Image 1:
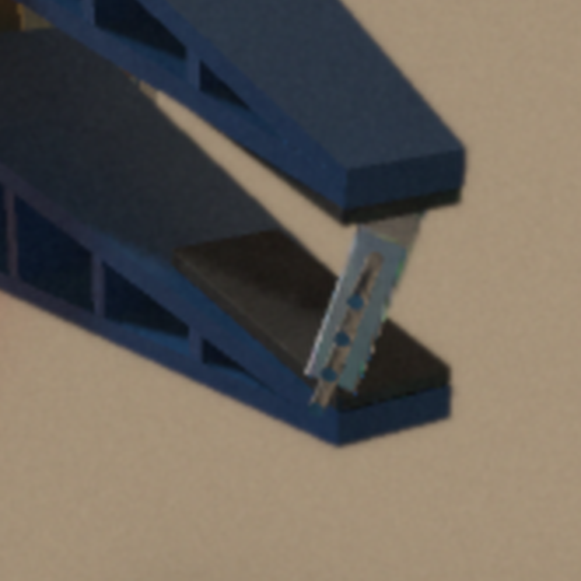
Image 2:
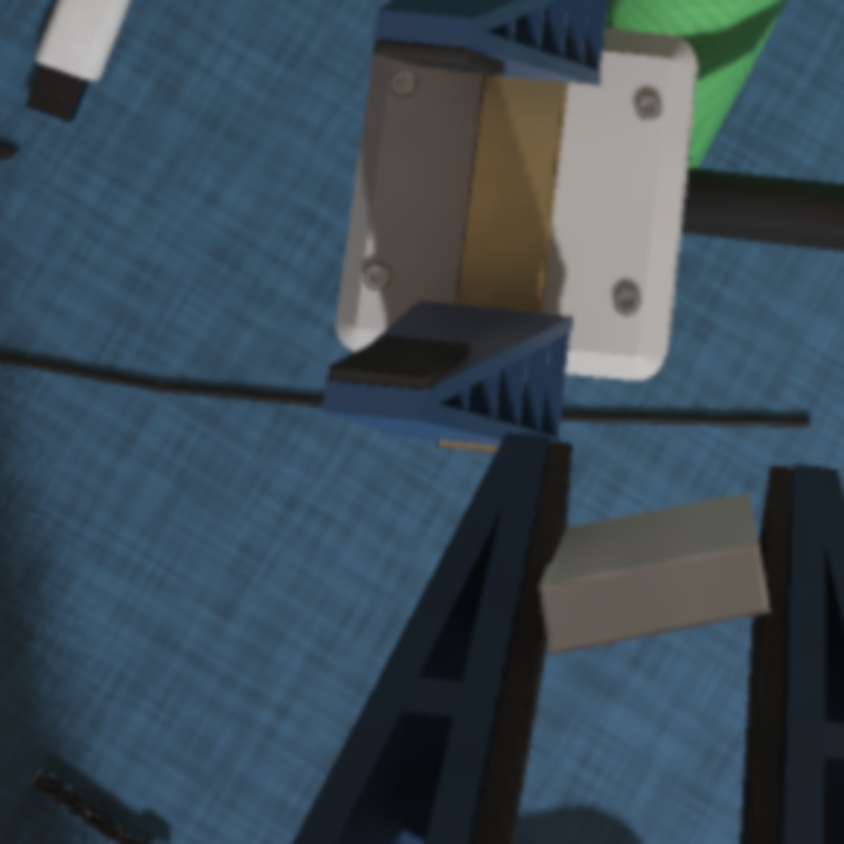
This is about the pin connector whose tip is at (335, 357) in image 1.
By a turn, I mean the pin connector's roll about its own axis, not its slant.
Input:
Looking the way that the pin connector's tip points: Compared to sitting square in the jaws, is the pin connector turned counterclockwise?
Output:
yes
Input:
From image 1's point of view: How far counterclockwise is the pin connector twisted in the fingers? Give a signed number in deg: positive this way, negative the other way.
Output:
-16
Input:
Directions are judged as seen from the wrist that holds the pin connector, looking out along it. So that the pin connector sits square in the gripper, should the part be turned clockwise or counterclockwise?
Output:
clockwise
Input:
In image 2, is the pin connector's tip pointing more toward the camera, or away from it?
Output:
away
